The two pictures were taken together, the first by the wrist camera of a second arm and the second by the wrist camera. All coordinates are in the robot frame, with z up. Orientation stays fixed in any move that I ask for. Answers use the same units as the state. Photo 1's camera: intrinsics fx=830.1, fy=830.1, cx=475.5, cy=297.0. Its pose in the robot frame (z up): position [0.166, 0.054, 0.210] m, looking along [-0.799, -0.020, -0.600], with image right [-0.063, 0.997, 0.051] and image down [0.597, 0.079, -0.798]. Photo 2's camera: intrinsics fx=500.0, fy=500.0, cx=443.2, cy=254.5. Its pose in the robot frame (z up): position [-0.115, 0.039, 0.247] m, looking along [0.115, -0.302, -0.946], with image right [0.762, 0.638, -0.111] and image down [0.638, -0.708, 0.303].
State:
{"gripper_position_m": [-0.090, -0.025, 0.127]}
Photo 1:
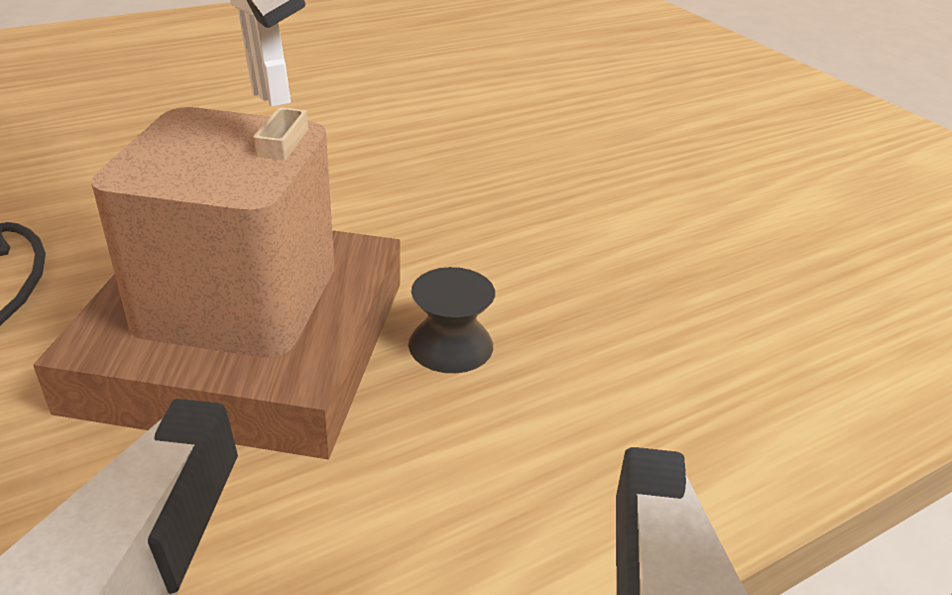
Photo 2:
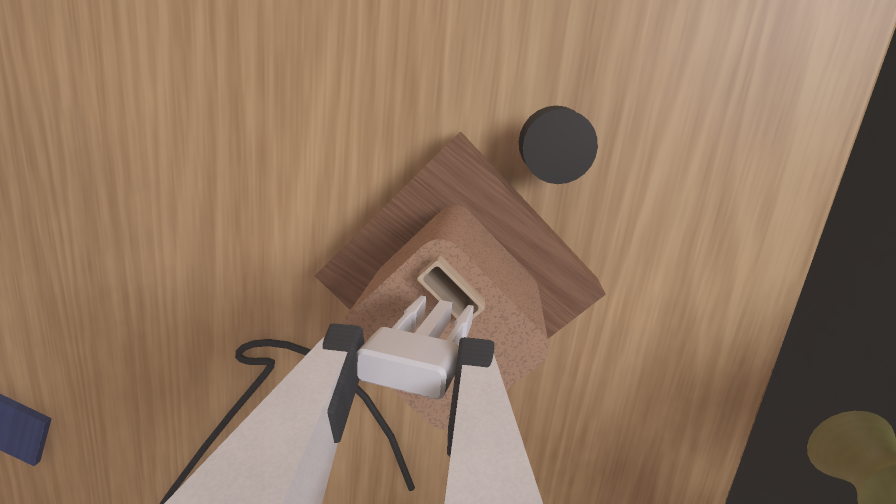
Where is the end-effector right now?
[-0.090, -0.025, 0.127]
